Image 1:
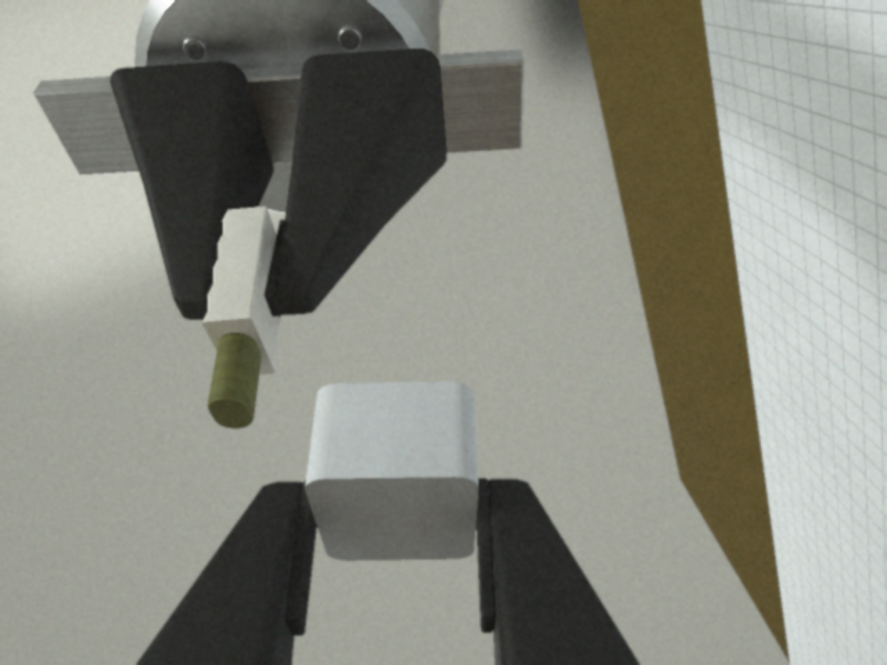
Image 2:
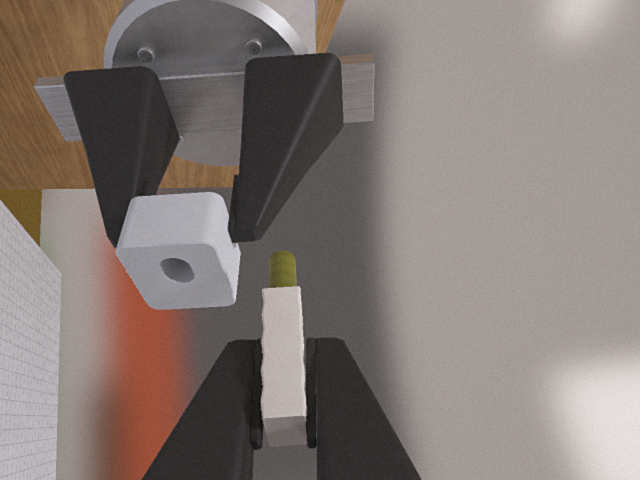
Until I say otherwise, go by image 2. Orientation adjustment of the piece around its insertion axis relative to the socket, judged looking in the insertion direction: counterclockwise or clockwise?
counterclockwise
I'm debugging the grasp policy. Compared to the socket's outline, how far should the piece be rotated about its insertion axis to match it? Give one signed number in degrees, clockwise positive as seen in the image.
-3°
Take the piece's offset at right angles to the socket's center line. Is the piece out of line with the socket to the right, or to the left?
right
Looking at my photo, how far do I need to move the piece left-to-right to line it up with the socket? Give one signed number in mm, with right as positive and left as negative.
-25 mm
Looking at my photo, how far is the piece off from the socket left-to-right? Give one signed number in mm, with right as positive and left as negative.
+25 mm
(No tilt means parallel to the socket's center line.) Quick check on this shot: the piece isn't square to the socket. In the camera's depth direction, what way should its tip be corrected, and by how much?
Toward the camera, 2°
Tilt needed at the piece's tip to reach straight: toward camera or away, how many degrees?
Toward, 2°
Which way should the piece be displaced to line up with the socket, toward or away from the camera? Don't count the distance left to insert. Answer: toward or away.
away
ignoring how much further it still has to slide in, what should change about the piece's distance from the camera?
make it farther
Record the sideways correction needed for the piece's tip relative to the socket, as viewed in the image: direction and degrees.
Right, 2°
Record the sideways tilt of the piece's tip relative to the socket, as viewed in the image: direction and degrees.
Left, 2°
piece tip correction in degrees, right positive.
2
